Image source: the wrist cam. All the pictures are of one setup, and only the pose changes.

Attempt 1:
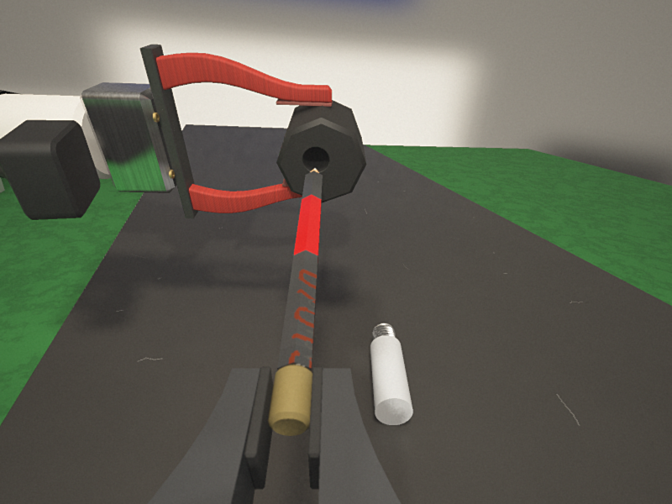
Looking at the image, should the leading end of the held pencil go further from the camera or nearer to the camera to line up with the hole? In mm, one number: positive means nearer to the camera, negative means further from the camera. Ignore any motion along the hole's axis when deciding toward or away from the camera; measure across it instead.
0
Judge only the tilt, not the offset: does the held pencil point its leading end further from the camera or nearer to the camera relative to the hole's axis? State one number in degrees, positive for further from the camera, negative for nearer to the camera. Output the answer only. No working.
0
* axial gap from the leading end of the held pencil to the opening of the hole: 12 mm

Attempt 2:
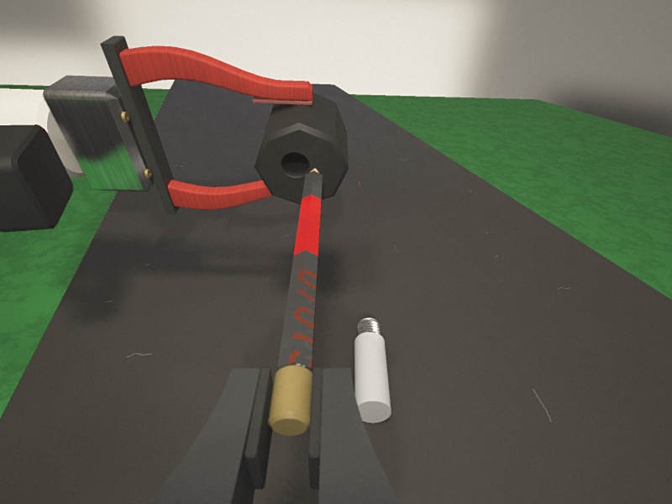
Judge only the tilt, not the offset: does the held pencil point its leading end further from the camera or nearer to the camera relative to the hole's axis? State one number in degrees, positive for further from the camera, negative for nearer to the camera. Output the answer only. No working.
7
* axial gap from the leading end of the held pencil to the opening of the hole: 2 mm

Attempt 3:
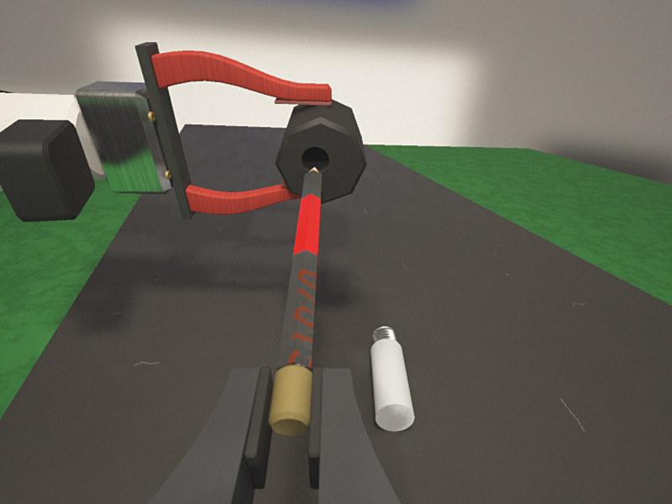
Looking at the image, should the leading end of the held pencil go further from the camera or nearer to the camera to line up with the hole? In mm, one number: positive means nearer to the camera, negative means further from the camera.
1
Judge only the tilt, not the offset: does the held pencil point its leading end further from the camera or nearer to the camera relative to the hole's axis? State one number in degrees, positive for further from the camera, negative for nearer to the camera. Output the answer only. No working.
0
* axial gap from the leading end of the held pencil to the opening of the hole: 8 mm

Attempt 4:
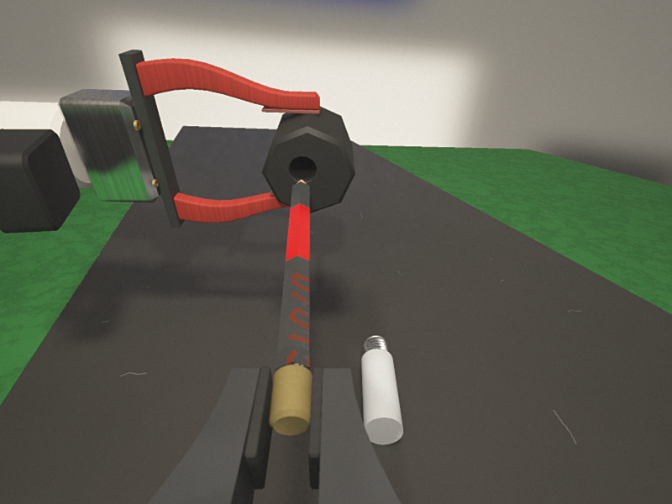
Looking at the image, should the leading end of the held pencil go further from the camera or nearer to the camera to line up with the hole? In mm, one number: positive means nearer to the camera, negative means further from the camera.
5
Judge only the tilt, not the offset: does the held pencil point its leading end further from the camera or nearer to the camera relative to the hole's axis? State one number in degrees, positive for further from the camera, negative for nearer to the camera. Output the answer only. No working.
3
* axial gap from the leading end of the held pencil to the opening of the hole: 2 mm

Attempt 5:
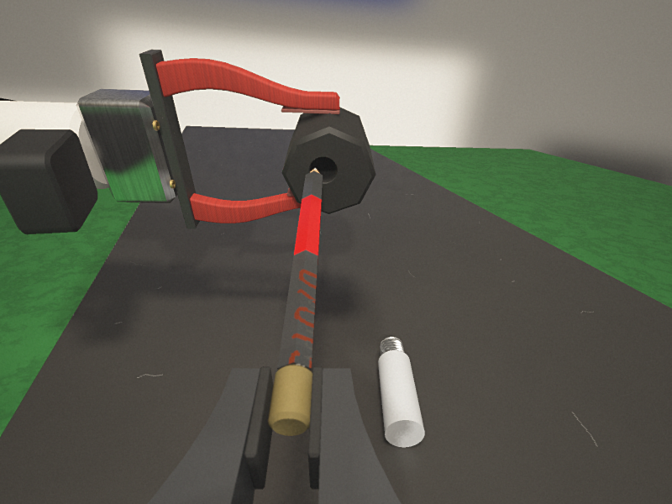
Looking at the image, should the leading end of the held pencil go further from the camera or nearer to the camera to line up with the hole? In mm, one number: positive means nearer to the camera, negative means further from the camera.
0
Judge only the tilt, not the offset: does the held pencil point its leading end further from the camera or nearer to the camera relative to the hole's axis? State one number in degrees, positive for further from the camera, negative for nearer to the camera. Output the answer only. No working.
0
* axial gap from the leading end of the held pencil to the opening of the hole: 1 mm

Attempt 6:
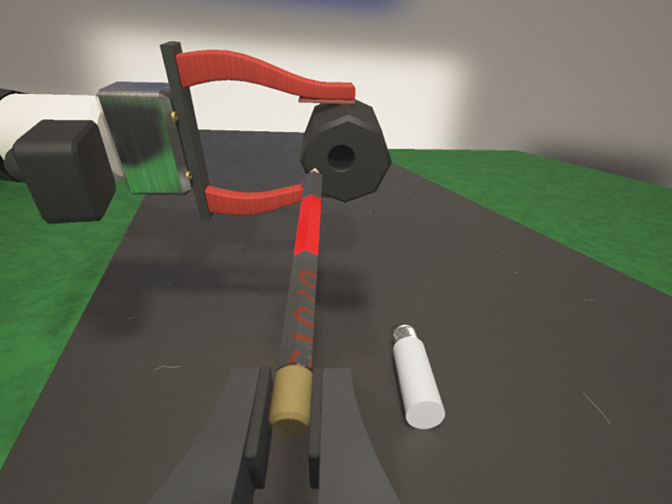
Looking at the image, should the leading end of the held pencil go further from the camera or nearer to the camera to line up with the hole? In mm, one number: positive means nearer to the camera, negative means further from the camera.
2
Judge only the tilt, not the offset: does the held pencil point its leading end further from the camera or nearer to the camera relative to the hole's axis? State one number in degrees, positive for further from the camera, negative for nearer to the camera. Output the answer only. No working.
-1
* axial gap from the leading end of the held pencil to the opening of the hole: 7 mm

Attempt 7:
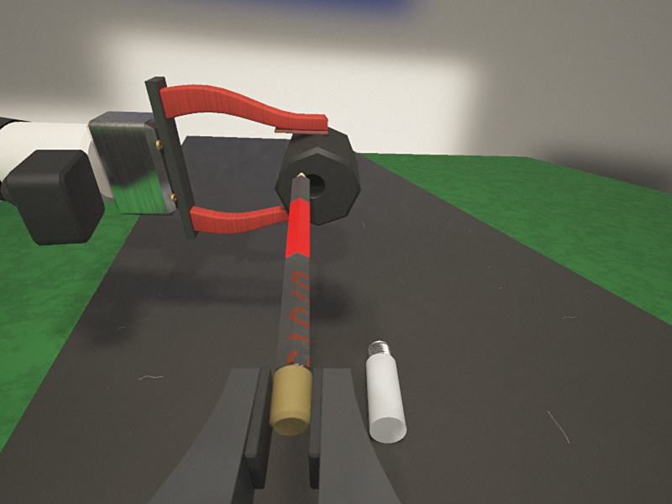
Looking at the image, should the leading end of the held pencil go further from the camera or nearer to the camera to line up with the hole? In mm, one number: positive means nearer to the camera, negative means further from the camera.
-11
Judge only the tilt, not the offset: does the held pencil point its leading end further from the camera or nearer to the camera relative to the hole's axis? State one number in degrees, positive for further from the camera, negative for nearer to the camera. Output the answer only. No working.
1
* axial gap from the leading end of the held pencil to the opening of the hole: 11 mm

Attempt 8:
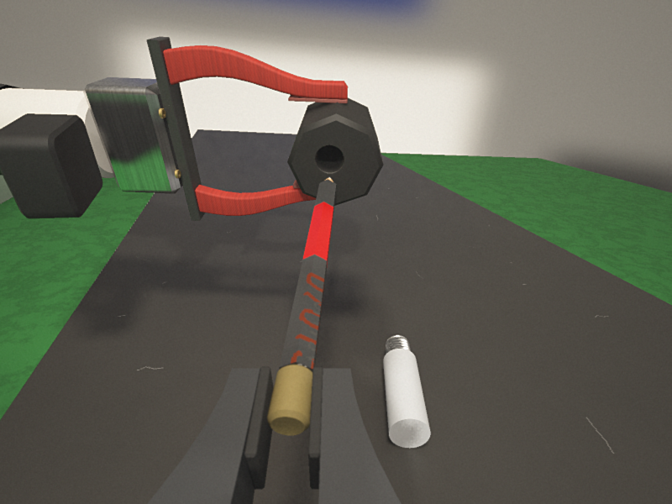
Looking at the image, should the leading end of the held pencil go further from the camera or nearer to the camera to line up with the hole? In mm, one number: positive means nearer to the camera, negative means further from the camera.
10
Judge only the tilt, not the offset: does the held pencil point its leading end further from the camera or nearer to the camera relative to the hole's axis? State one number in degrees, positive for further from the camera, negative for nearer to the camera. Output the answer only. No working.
1
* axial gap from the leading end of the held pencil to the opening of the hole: 0 mm
